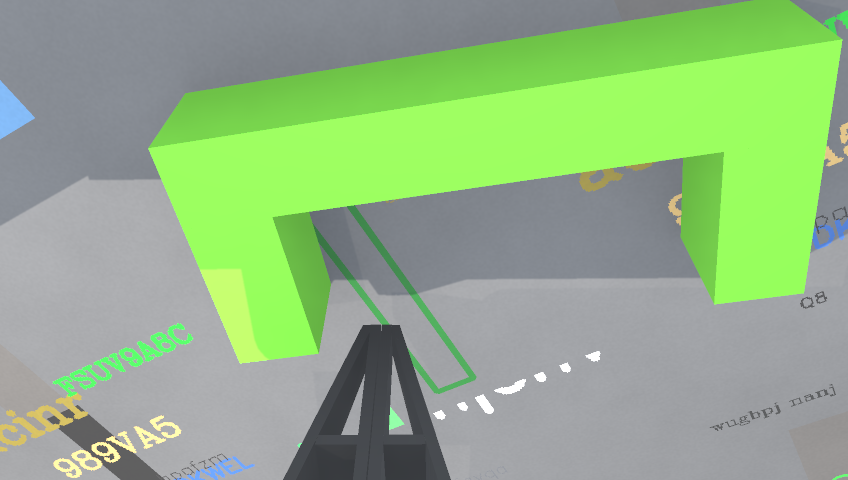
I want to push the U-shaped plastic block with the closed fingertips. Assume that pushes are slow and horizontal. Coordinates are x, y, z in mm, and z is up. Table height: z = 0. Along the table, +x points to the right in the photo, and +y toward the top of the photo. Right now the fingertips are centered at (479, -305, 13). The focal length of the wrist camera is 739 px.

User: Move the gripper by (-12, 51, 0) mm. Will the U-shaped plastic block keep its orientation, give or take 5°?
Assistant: No

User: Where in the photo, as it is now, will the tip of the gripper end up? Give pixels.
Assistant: (293, 93)

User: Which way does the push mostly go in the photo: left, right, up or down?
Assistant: up

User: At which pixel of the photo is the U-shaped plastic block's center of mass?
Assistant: (487, 159)

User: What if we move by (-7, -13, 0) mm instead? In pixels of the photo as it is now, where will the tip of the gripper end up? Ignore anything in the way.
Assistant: (352, 385)
